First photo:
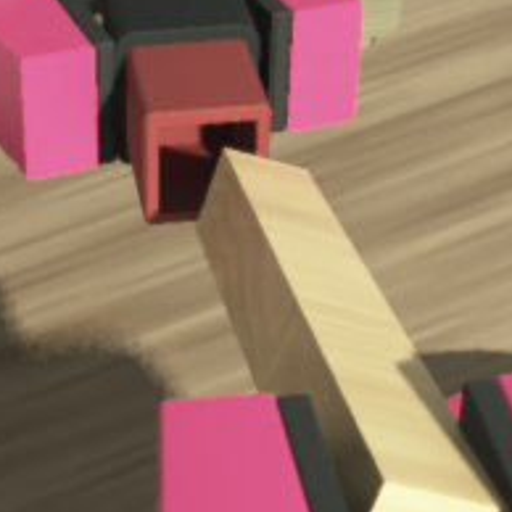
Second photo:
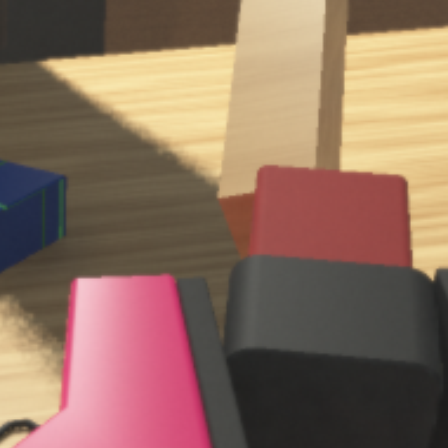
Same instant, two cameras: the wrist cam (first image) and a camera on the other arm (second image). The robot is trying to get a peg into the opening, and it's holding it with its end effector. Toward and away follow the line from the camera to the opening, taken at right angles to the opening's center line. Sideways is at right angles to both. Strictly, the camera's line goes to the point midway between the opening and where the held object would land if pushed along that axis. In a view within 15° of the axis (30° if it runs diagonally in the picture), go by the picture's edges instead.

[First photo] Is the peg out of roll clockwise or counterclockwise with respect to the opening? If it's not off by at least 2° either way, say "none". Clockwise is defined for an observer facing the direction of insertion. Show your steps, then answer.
Across its leading end, its midline runs from (209, 188) to (291, 210)
Matched to the opening, that would run from (206, 202) to (294, 196)
So it's rolled about 19° clockwise
=> Clockwise
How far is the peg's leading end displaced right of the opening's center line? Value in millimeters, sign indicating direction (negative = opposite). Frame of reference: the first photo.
3.1
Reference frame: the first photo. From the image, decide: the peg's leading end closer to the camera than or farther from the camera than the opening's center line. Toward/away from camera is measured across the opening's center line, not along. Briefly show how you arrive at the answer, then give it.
The first photo: leading end at (250, 199), opening at (206, 167)
The second photo: leading end at (277, 224), opening at (324, 228)
Let g be the gap along the axis, d the offset away from the first photo's camera, and s the offset to the right in the first photo
s ≈ 3.1 mm
In the first photo it looks 4.2 mm out along the axis: 0.5 g + 0.87 d - 0.02 s = 4.2
In the second photo it looks 0.4 mm out along the axis: 0.56 g - 0.76 d + 0.32 s = 0.4
Solving: g = 3.1 mm, d = 3.1 mm
=> Farther
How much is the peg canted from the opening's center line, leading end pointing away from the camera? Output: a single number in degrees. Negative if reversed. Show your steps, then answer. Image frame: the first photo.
If it were straight, the peg would be seen about 31° from end-on
It's seen about 22° from end-on
Its tail end leans 31 - 22 = 9° closer to the camera, so its leading end points farther from the camera
=> 9
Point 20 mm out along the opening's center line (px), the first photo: (240, 275)
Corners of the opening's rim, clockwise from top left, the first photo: (157, 126), (257, 119), (254, 207), (157, 214)
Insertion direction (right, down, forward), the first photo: [-0.05, -0.62, 0.78]
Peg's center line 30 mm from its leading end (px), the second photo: (294, 17)
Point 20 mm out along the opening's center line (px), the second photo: (325, 110)
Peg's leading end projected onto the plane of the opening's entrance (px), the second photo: (276, 244)
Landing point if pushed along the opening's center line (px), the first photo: (245, 183)
